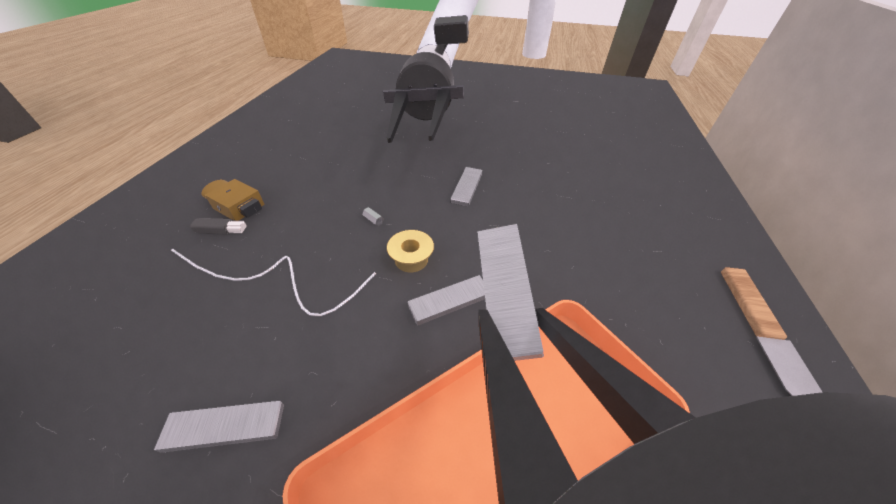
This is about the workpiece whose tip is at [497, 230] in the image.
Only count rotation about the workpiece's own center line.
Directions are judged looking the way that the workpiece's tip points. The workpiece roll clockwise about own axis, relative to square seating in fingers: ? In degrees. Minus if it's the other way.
-16

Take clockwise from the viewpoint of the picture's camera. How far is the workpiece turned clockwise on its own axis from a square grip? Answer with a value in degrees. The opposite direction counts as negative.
-16

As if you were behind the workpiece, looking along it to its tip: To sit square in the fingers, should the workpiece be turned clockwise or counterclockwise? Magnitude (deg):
16° clockwise

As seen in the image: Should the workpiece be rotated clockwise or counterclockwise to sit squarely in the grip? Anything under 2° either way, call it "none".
Clockwise
